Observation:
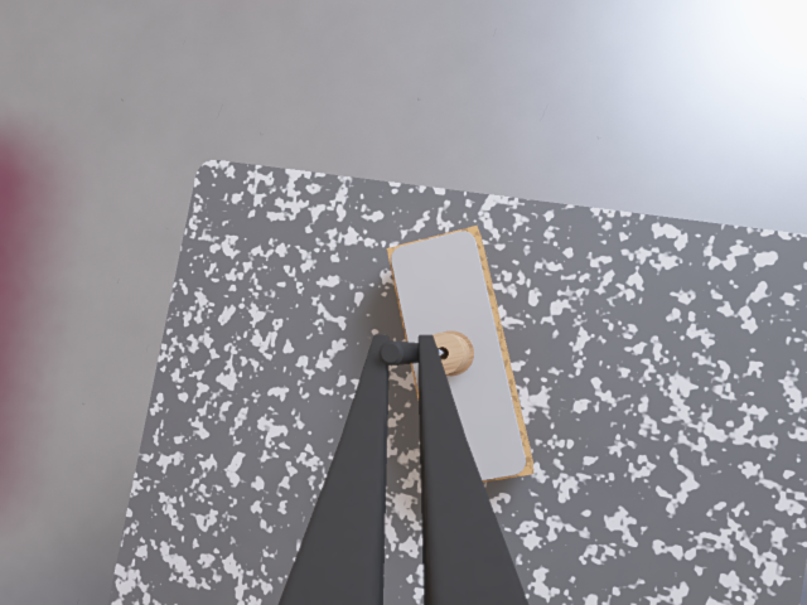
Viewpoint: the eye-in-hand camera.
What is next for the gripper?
It's lined up and straight, so guide it straight in.
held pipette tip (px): [441, 352]
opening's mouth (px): [442, 353]
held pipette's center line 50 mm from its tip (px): [423, 352]
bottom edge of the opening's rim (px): [442, 360]
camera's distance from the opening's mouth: 26.8 cm
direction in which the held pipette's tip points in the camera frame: [0.21, 0.08, 0.97]
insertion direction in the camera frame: [0.21, 0.08, 0.97]
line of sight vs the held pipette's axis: 8°
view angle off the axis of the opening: 8°
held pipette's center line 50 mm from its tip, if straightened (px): [422, 352]
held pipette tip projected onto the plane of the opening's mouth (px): [442, 352]
